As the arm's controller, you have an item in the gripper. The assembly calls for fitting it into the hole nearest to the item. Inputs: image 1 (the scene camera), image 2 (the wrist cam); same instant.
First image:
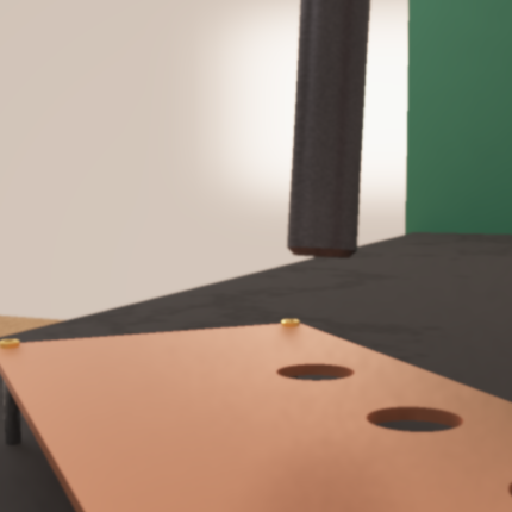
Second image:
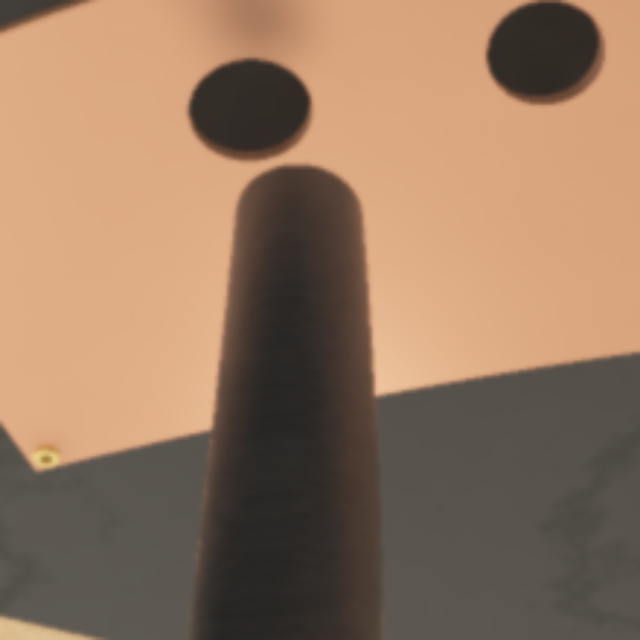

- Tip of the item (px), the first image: (321, 256)
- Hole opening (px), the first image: (315, 371)
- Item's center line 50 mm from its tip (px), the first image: (331, 67)
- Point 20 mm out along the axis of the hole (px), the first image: (315, 299)
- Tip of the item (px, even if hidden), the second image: (299, 211)
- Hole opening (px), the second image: (250, 111)
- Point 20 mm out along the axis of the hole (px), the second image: (259, 172)
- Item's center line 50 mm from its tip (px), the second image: (294, 444)
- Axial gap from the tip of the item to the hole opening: 32.2 mm
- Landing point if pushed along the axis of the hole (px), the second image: (279, 107)
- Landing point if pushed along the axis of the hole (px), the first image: (321, 375)

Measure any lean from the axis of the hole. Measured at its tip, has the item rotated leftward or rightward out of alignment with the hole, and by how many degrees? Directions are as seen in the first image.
Leftward, 3°

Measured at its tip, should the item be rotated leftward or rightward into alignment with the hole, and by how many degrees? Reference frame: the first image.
Rightward, 3°

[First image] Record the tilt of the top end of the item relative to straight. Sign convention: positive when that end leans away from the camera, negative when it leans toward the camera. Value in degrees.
7°

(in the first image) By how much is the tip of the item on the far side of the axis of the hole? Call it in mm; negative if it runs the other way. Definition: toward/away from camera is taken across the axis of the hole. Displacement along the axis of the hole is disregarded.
-4.7

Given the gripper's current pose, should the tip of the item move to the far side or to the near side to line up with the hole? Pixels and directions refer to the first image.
Far side
